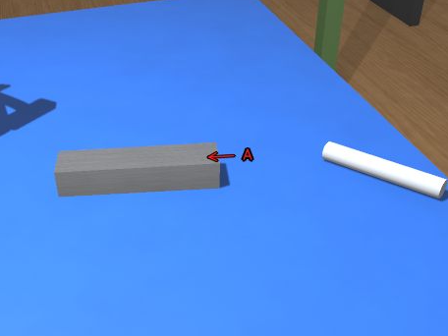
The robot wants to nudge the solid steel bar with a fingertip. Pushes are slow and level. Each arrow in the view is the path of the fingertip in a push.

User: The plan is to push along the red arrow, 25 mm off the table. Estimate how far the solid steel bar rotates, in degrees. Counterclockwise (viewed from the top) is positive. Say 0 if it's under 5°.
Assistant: 0
